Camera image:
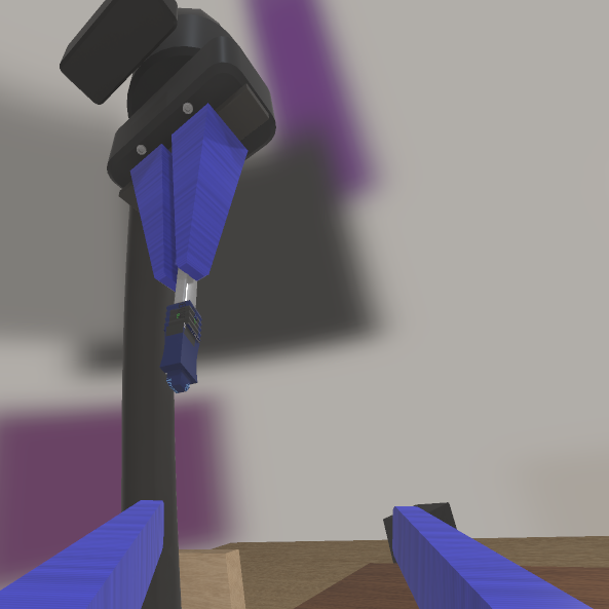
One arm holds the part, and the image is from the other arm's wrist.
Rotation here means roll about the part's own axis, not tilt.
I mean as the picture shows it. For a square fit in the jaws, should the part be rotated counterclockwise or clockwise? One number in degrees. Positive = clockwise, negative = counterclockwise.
-19
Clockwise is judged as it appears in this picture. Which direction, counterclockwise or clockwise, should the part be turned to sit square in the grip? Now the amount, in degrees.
19° counterclockwise
